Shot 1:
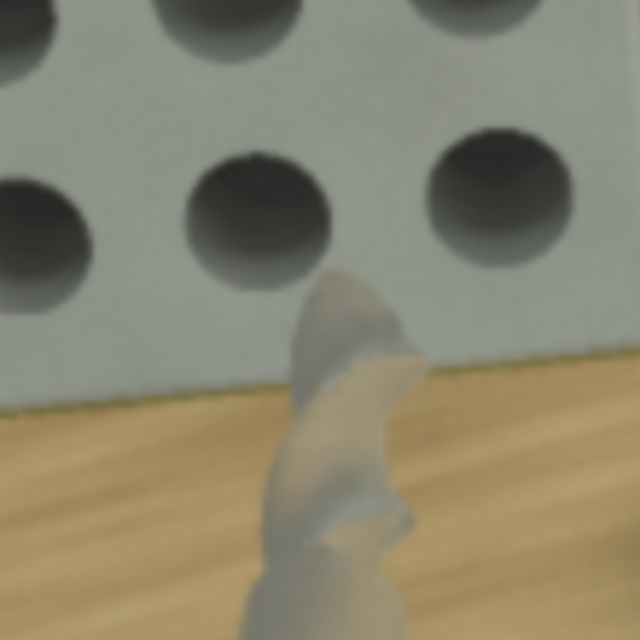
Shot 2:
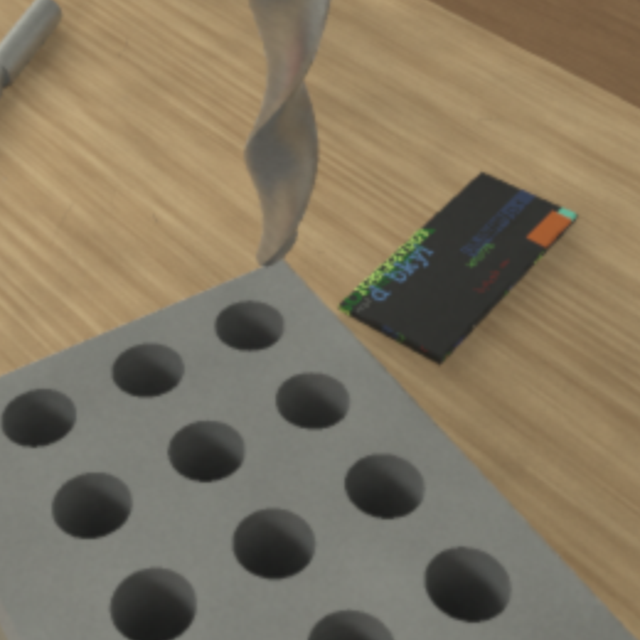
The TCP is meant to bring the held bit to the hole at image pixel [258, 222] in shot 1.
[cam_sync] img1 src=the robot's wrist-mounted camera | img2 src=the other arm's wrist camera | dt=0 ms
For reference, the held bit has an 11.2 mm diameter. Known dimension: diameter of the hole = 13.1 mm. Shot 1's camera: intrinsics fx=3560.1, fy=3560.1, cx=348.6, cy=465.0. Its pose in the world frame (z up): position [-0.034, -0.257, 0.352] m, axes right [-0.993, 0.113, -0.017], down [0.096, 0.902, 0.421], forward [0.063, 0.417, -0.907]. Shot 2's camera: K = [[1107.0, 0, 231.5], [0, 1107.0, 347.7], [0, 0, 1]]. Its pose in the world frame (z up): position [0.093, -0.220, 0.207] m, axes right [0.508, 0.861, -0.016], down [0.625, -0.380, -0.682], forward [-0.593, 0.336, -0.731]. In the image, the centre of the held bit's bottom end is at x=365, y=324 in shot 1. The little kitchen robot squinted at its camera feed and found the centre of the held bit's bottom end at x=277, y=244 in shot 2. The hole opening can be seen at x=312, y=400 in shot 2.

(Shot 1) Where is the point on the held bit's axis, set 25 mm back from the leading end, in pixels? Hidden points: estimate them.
x=347, y=454
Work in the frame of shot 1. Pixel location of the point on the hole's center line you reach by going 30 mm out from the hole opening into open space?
x=243, y=357
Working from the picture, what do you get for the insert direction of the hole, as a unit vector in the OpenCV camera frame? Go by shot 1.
[0.02, -0.42, 0.91]
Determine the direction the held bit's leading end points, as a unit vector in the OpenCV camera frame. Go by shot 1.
[0.06, -0.42, 0.91]
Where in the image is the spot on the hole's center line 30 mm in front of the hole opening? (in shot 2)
x=320, y=274
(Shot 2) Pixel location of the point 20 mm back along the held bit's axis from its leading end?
x=281, y=145
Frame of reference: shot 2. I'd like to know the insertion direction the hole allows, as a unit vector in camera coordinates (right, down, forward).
[0.02, 0.68, 0.73]
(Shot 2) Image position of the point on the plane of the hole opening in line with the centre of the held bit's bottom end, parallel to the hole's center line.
x=274, y=367
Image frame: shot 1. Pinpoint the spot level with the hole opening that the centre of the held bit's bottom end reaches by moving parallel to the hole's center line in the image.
x=370, y=195
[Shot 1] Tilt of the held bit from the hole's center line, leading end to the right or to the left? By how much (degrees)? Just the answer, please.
2° right
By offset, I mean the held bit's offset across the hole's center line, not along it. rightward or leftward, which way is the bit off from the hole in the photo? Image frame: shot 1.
rightward
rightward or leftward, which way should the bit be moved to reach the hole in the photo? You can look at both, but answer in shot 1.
leftward
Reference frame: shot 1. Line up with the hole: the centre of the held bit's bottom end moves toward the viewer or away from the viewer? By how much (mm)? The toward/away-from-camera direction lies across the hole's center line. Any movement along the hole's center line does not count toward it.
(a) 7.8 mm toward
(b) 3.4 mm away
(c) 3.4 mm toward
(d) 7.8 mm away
b
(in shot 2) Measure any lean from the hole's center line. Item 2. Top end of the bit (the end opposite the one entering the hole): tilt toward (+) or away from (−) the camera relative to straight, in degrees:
2°
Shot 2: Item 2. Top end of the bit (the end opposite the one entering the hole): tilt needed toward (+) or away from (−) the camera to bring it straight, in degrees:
-2°
